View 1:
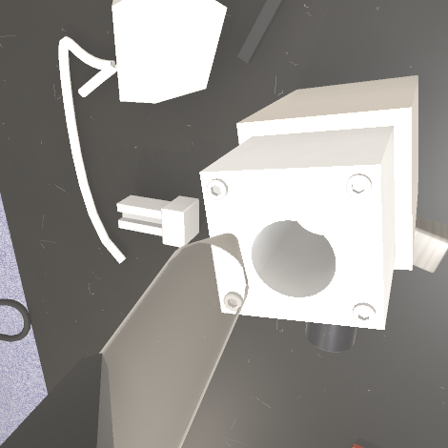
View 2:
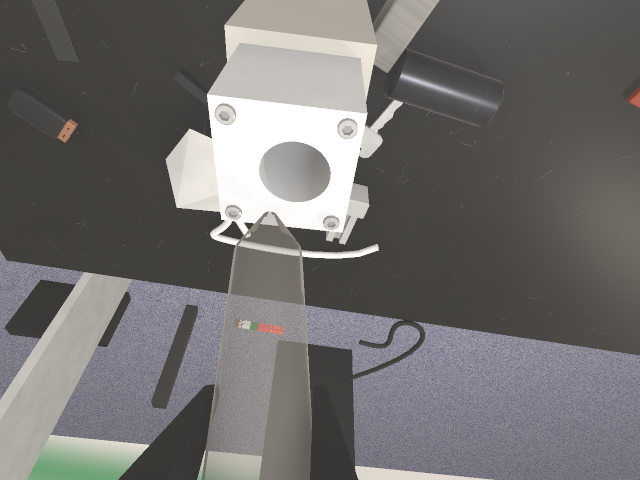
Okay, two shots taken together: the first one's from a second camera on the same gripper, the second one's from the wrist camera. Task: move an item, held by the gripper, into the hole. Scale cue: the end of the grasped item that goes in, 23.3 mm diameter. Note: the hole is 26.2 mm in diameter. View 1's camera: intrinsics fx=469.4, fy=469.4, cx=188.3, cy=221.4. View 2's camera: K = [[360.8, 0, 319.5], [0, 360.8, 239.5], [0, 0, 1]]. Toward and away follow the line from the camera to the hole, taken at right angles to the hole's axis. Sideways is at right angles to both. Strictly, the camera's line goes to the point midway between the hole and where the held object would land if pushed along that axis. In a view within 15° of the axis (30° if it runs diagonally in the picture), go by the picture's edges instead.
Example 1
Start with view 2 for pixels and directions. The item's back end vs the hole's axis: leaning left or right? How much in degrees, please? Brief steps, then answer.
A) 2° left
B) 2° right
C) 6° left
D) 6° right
Tip at (269, 217)
50 mm back along its center line: (265, 326)
If it were straight, that would be at (245, 331)
The difference has a component of 18.6 px right
At about 3.52 px/mm, that's 18.6 / 3.52 = 5.3 mm
Its back end leans asin(5.3 / 50) = 6° that way, so its tip points left
Answer: D

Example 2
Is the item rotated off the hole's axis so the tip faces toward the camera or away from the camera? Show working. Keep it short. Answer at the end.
Tip at (269, 217)
50 mm back along its center line: (265, 326)
If it were straight, that would be at (245, 331)
The difference has a component of 5.9 px toward the camera
At about 1.84 px/mm, that's 5.9 / 1.84 = 3.2 mm
Its back end leans asin(3.2 / 50) = 4° that way, so its tip points away from the camera
Answer: away

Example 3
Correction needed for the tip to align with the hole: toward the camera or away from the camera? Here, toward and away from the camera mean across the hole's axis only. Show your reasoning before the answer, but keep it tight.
View 2: tip at (269, 217), hole at (294, 173)
View 1: tip at (229, 241), hole at (292, 260)
Let g be the gap along the axis, d the offset away from view 2's camera, and s the offset to the right in view 2
s ≈ -6.2 mm
In view 2 it looks 17.9 mm out along the axis: 0.57 g + 0.82 d + 0.03 s = 17.9
In view 1 it looks -19.2 mm across the axis (right is positive): -0.91 d + 0.41 s = -19.2
Solving: g = 5.4 mm, d = 18.3 mm
Answer: toward

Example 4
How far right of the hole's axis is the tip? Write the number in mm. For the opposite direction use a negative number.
-6.2

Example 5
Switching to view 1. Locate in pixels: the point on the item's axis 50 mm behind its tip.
(164, 353)

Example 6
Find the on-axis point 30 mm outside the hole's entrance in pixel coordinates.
(263, 311)

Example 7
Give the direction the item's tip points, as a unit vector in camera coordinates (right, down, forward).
[0.36, -0.47, 0.81]

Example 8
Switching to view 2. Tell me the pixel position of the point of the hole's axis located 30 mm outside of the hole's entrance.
(286, 229)

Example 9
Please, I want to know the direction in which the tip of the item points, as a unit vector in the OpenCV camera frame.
[-0.08, -0.67, 0.74]

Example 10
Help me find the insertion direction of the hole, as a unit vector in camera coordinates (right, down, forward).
[0.04, -0.70, 0.71]

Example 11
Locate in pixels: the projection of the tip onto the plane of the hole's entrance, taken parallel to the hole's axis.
(271, 208)

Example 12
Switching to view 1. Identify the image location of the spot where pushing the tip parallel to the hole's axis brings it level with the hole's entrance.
(235, 234)
